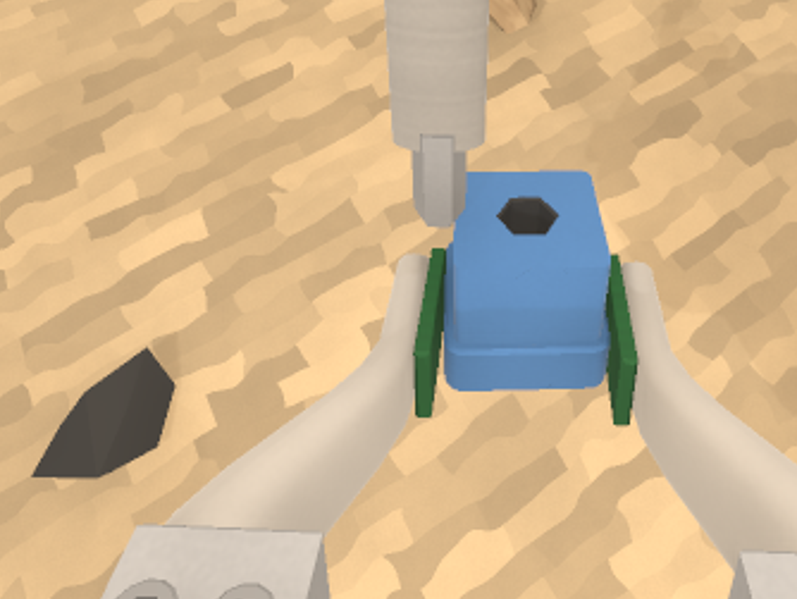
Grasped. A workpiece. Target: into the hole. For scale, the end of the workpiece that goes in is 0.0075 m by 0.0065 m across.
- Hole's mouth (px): (527, 215)
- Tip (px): (439, 213)
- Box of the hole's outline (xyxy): [500, 198, 554, 233]
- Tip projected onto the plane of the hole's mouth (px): (439, 215)
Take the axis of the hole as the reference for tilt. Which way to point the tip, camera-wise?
Toward the camera.
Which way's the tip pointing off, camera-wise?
Away from the camera.
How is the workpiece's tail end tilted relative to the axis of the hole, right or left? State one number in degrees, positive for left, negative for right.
-0.4
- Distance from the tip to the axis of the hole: 12.9 mm
